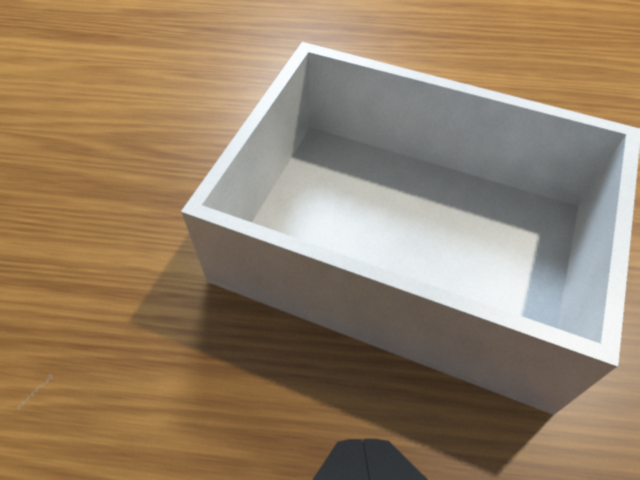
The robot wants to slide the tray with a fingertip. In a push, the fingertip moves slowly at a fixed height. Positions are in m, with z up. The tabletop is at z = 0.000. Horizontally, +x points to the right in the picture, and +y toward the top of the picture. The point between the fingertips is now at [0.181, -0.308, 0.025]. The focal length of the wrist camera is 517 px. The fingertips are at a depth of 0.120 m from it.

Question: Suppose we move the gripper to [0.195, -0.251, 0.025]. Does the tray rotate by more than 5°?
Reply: No

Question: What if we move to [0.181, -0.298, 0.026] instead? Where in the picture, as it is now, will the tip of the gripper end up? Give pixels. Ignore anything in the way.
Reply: [360, 401]

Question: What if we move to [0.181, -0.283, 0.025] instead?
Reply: [357, 341]
